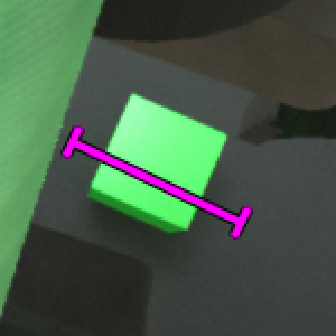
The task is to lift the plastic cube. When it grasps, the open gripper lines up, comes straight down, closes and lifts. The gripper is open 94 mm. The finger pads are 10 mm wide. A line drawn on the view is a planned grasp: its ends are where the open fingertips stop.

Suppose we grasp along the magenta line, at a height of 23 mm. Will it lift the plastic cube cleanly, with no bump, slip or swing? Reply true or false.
true
